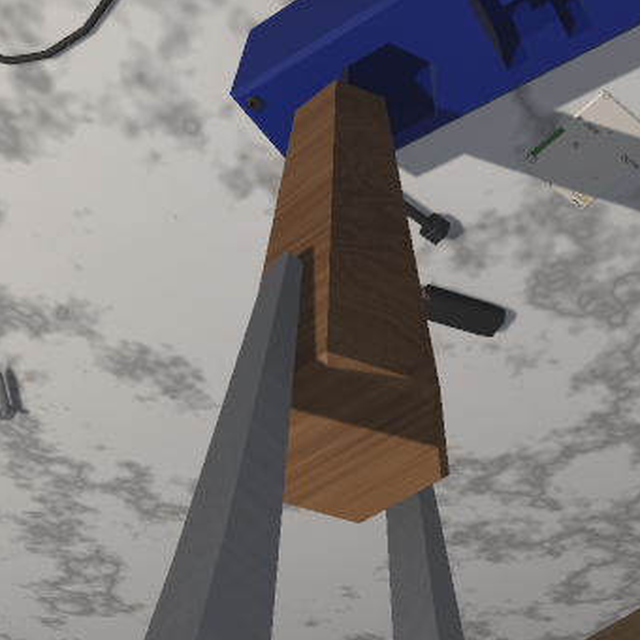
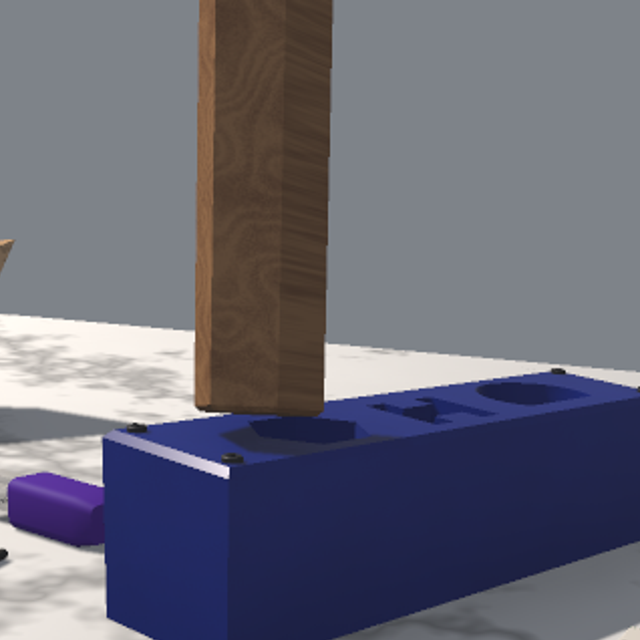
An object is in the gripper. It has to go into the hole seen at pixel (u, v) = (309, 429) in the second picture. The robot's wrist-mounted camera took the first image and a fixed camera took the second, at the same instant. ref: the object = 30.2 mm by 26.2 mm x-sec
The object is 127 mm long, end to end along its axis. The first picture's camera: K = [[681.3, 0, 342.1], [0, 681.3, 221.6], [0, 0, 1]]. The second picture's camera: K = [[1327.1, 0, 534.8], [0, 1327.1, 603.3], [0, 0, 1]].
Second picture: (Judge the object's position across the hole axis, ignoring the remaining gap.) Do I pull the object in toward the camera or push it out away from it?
Push it out away from the camera, 11.1 mm.
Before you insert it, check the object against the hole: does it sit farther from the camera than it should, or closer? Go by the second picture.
Closer
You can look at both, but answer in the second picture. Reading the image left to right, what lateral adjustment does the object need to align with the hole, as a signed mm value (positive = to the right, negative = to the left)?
+11.9 mm
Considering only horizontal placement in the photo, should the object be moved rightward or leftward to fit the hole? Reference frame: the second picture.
It should be moved rightward.
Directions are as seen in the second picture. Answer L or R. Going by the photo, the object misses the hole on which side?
L
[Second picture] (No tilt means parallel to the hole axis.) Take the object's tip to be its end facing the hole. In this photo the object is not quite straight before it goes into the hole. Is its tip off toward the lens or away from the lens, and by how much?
Toward the lens, 14°
